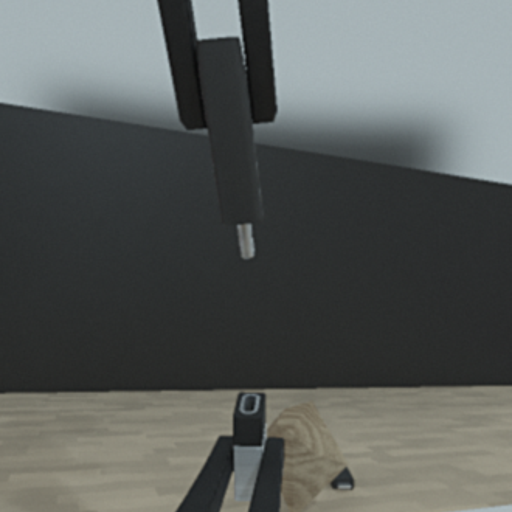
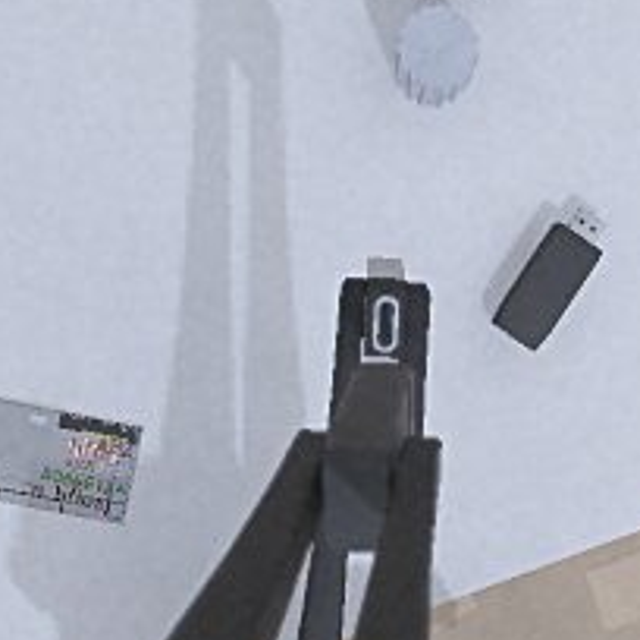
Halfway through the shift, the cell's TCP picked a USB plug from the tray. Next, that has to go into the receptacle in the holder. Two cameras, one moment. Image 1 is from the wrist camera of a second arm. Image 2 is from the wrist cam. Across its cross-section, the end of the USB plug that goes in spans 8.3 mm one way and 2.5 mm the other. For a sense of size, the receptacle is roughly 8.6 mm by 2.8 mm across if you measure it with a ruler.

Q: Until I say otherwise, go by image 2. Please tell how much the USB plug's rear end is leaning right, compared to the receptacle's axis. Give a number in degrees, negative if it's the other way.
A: -7
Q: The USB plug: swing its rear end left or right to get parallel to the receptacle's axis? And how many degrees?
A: Right, 7 degrees
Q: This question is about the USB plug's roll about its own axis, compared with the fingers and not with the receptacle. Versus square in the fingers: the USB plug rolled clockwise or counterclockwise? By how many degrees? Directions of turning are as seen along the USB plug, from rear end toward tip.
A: Counterclockwise, 3 degrees
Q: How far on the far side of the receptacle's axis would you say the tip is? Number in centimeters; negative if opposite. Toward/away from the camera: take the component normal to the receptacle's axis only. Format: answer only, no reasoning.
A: 0.00
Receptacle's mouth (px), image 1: (249, 403)
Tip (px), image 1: (248, 253)
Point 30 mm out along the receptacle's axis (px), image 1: (248, 277)
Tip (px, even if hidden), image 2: (390, 392)
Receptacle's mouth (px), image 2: (385, 324)
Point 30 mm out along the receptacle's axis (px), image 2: (389, 381)
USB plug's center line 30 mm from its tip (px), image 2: (364, 476)
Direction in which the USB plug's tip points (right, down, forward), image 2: [0.02, -0.31, 0.95]
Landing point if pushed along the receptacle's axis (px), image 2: (385, 324)
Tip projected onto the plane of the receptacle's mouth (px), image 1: (249, 403)
